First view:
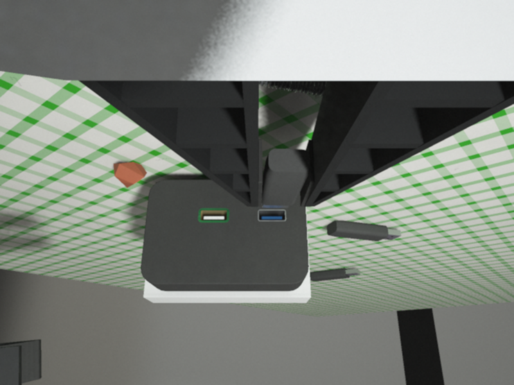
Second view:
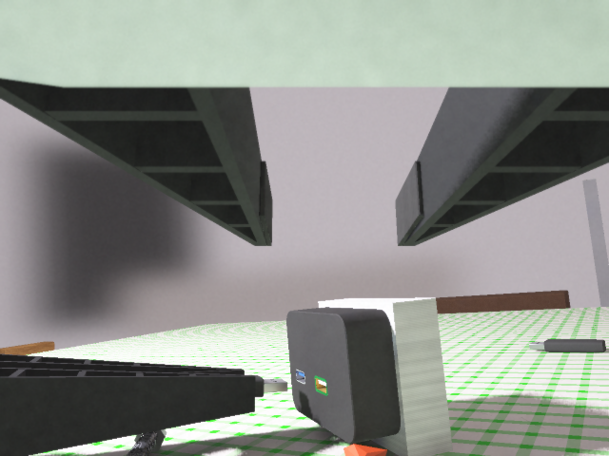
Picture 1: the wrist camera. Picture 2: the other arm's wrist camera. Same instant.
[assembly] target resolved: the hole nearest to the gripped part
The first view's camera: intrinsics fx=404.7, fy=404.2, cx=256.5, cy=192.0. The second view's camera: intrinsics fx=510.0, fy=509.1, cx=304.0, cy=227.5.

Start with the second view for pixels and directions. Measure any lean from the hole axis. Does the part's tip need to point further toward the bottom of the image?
No
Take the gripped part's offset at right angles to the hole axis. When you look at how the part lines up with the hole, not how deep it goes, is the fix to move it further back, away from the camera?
No
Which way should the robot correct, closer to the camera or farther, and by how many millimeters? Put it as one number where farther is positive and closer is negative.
-2 mm
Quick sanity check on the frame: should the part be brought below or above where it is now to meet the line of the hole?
Above
